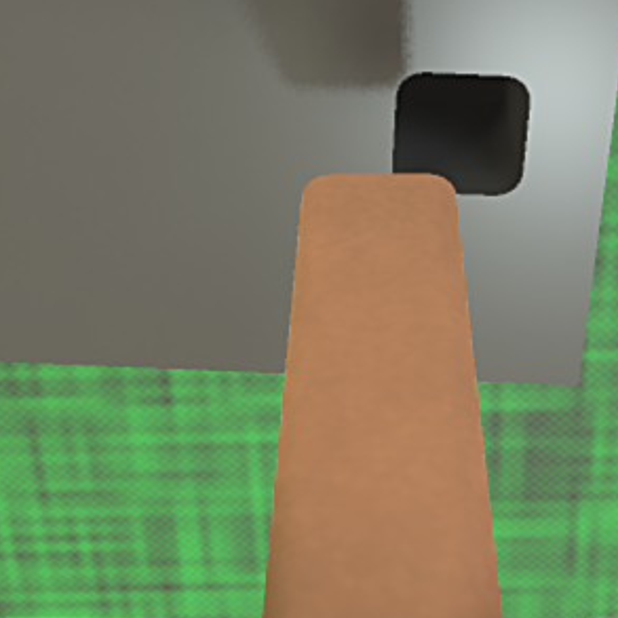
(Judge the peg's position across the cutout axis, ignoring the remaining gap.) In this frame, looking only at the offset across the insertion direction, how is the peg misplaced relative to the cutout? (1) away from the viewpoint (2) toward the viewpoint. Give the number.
2
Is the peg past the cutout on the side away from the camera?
No
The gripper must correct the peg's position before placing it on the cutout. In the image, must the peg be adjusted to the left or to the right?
To the right
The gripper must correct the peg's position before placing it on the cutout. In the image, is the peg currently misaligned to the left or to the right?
To the left
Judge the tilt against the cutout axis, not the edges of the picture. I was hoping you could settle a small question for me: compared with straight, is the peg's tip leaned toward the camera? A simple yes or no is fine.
Yes
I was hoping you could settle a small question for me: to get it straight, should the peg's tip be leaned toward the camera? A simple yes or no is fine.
No
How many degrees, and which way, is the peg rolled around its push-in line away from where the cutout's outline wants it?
3° counterclockwise.
